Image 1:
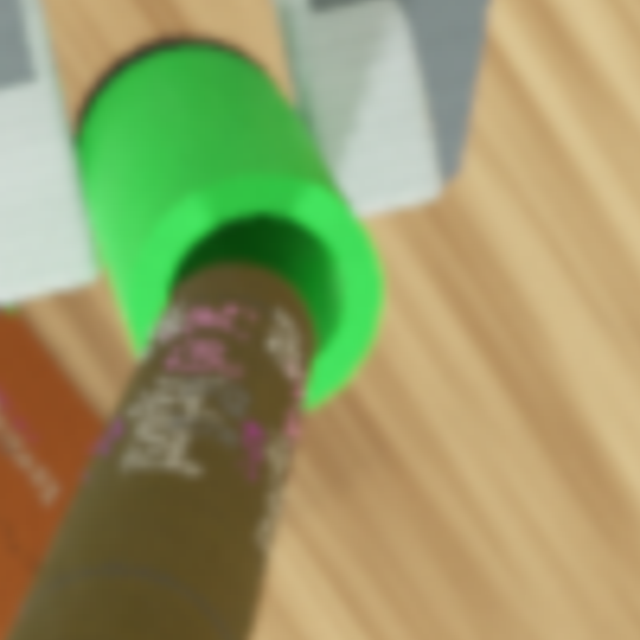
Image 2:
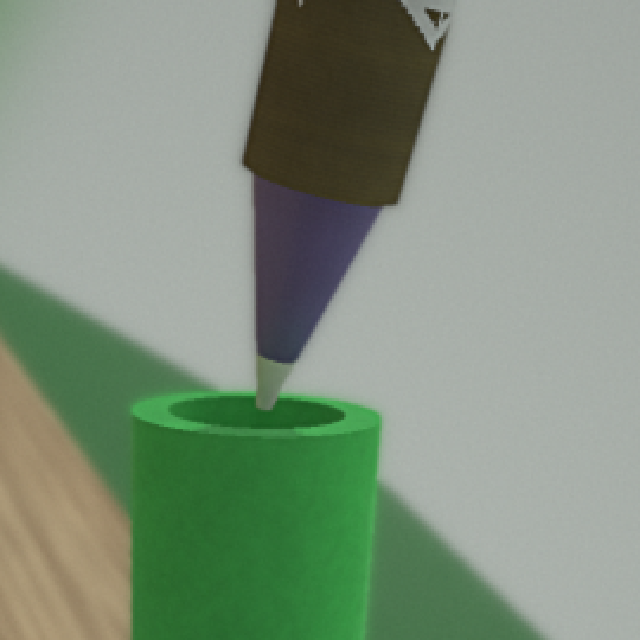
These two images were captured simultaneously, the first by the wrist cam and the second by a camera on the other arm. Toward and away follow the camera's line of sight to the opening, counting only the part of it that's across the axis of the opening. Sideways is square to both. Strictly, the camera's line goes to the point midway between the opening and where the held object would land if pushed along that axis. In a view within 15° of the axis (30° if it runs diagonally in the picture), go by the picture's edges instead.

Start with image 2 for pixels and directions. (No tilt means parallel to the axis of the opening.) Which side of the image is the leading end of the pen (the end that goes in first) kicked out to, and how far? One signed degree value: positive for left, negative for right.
11.3°

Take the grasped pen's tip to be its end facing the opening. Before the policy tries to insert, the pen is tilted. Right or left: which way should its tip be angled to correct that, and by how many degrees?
Right, 11.3 degrees

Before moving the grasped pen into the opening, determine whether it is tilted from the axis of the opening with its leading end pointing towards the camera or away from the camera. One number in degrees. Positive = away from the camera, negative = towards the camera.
9.3

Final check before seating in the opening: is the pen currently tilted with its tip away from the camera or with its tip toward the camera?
It is tilted with its tip 9.3° away from the camera.

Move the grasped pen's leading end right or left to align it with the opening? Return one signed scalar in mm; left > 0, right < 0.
0.4

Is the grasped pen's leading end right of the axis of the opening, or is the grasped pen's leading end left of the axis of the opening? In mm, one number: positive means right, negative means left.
0.4

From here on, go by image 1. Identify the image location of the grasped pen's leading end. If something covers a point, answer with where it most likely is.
[249, 302]

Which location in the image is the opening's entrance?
[255, 301]

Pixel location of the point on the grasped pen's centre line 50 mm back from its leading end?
[171, 530]

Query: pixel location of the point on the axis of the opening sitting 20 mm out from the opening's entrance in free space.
[316, 429]

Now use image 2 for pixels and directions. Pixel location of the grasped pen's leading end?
[263, 407]

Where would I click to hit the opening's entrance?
[256, 411]

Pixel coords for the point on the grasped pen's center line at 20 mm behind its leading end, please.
[363, 9]

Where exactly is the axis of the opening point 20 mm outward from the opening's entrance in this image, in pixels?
[272, 6]

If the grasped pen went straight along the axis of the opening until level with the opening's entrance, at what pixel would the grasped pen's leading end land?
[263, 411]

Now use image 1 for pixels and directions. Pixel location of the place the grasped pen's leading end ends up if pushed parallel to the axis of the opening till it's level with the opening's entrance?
[248, 301]
